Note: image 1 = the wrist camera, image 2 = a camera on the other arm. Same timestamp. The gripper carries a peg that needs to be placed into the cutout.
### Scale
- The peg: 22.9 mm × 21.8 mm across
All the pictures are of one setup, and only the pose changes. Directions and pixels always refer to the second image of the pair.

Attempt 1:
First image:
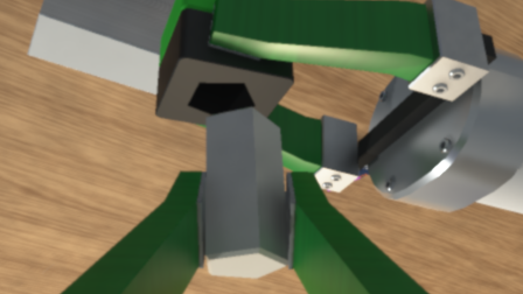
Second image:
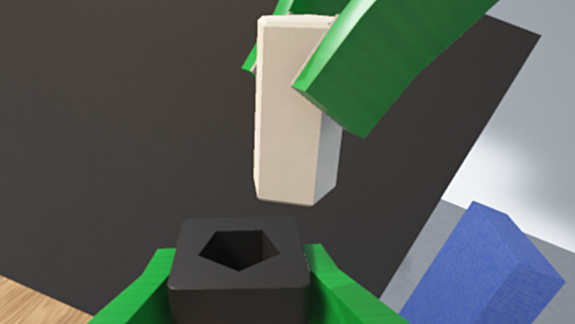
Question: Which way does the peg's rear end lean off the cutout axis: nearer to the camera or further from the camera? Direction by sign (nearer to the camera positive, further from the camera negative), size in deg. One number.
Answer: 0
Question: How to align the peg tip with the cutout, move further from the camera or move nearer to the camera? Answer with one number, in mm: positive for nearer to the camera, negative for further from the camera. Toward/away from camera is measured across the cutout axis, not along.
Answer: -0.3

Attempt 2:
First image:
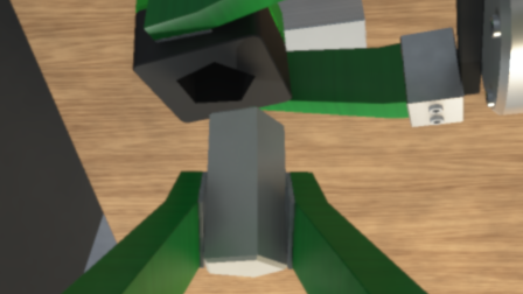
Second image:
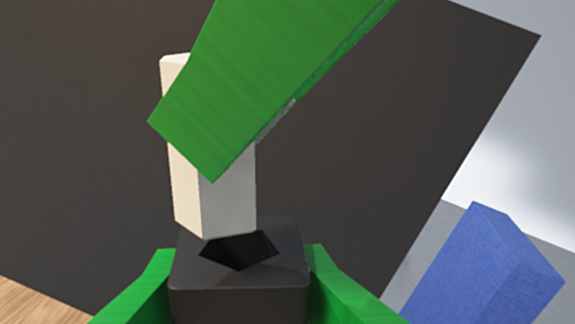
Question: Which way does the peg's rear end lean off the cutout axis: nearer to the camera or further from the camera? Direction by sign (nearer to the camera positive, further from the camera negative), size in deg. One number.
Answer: -4
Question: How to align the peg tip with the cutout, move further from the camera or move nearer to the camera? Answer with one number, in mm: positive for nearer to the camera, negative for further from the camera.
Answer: -6.1

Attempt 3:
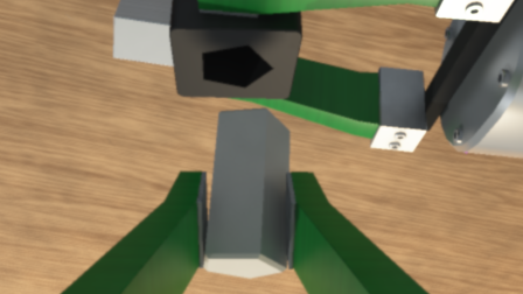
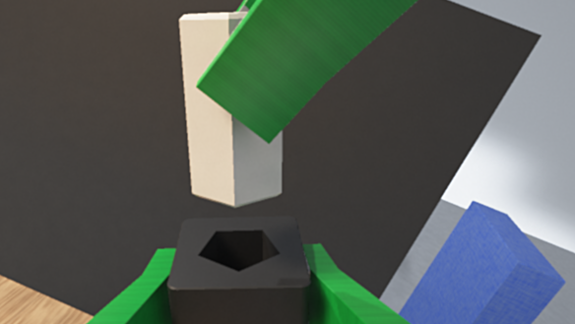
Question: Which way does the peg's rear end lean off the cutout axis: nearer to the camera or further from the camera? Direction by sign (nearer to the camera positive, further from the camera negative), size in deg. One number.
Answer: -3
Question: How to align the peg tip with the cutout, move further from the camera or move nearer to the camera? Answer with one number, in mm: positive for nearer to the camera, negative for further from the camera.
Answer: -5.0
